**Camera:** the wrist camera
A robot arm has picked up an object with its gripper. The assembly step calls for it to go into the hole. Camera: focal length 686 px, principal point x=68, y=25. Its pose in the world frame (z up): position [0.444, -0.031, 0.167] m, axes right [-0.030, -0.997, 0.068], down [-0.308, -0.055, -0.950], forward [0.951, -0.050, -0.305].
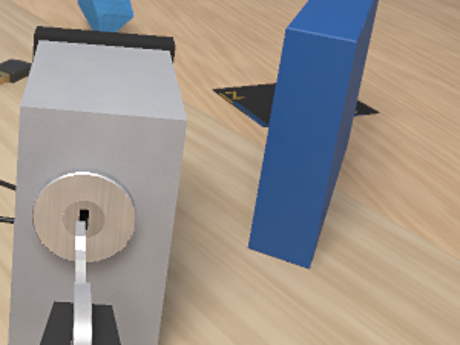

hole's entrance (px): x=83, y=219
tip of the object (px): x=80, y=224
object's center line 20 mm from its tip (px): x=80, y=276
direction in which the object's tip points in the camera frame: [0.01, -0.34, 0.94]
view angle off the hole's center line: 33.5 degrees
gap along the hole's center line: 13.6 mm
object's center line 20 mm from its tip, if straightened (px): x=77, y=273
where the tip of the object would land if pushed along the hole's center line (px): x=82, y=196
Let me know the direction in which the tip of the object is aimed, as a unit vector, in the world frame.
[1.00, -0.04, 0.04]
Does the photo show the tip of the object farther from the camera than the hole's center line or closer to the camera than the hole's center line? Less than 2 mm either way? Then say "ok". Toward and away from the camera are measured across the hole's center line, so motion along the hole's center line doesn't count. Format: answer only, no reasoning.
closer
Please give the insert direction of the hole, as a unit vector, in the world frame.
[1.00, -0.08, 0.00]
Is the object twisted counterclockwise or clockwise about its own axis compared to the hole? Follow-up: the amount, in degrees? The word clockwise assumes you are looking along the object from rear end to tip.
1.9 degrees counterclockwise
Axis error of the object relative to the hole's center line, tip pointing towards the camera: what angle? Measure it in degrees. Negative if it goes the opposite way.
2.1
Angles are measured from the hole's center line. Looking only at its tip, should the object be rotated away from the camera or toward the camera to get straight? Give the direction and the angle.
Away from the camera, 2.1°
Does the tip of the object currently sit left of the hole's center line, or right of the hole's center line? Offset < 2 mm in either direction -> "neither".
neither
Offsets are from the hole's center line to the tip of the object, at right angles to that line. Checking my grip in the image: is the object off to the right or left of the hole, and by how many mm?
Left, 0.9 mm
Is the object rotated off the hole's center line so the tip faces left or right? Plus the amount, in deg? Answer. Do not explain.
2.4 degrees left
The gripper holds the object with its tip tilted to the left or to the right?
The tip is tilted to the left.
